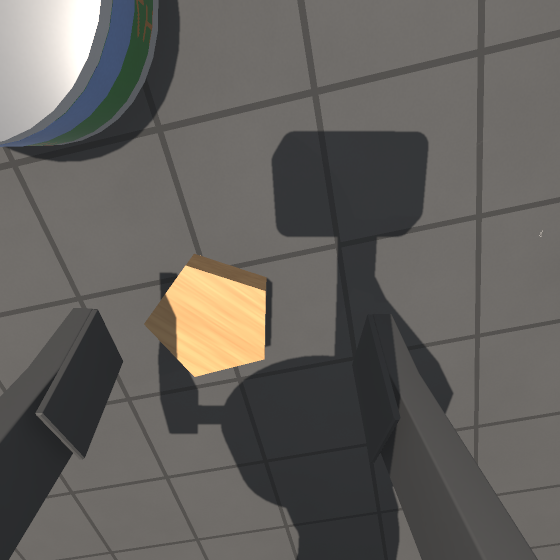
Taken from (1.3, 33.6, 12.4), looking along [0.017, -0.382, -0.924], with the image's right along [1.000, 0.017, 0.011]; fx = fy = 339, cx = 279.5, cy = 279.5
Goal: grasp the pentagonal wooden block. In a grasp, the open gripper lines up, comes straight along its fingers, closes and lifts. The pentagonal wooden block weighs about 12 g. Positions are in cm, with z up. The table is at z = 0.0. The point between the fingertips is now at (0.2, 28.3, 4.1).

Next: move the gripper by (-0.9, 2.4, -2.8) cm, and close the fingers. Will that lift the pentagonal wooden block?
No
